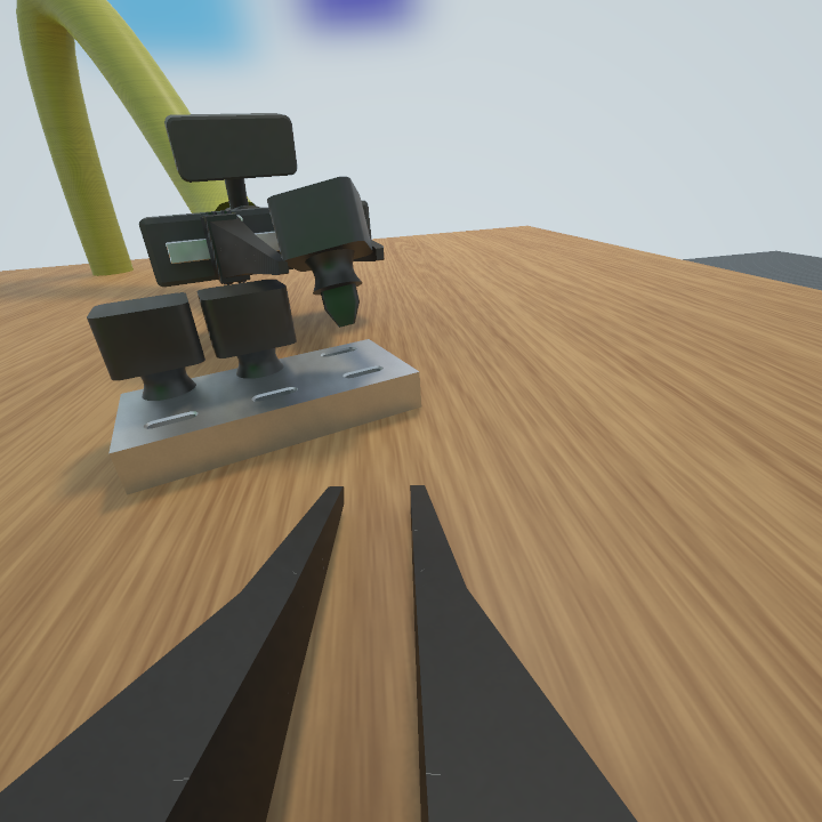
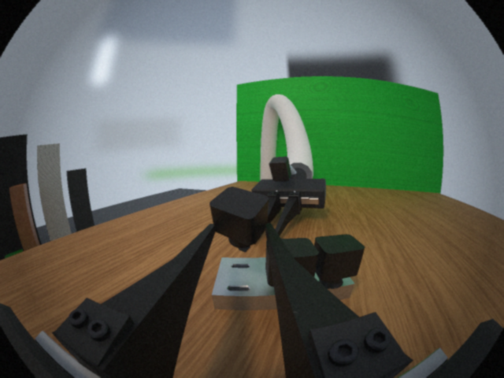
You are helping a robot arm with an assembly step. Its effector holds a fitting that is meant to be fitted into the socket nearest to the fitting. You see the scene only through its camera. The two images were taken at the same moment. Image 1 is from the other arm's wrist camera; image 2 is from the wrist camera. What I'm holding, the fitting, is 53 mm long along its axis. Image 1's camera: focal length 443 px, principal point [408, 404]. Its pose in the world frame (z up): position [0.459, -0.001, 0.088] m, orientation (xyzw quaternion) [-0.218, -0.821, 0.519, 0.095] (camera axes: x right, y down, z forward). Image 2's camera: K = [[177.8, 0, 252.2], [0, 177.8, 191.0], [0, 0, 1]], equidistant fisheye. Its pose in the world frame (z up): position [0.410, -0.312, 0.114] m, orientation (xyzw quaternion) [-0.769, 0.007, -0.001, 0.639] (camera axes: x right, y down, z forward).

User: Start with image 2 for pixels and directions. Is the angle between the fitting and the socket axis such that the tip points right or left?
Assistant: right
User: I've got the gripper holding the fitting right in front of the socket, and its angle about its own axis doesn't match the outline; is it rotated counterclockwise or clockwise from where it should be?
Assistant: It's rotated 29.0° clockwise from where it should be.
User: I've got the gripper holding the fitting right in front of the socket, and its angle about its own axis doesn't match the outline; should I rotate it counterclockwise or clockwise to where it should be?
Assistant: Rotate it 29.0° counterclockwise.
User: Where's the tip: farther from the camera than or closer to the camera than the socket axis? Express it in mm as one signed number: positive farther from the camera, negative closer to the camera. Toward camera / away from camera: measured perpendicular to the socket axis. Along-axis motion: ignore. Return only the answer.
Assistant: -5.7
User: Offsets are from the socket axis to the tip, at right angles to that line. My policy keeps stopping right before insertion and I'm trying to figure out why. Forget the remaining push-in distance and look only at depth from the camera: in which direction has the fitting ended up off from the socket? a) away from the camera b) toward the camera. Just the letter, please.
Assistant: b
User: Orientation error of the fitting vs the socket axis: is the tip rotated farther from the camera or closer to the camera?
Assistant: farther
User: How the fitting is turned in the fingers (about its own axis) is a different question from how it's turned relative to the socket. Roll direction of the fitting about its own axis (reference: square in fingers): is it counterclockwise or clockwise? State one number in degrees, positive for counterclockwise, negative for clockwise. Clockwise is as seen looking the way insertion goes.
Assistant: -29.0
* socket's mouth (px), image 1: [363, 371]
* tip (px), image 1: [347, 325]
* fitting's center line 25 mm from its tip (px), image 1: [332, 266]
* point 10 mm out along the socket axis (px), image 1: [360, 350]
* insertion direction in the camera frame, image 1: [0.07, 0.89, 0.44]
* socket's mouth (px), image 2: [240, 265]
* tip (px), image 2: [242, 250]
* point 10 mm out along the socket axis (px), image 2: [240, 257]
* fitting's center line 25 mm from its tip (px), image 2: [241, 230]
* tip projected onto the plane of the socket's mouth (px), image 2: [243, 269]
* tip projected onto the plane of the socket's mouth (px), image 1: [353, 369]
